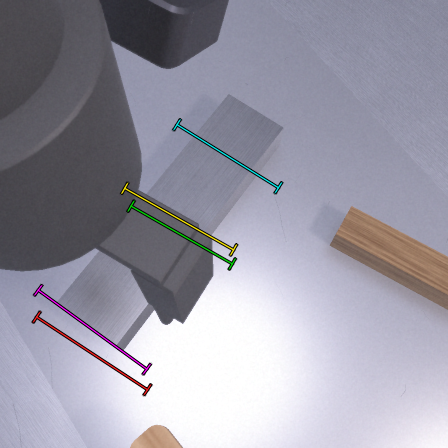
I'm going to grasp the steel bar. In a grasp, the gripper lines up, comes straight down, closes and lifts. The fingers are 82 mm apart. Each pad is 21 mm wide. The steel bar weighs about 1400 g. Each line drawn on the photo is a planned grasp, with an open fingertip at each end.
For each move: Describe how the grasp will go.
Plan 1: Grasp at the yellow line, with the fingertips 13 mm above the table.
It's held firmly, and lifts cleanly.
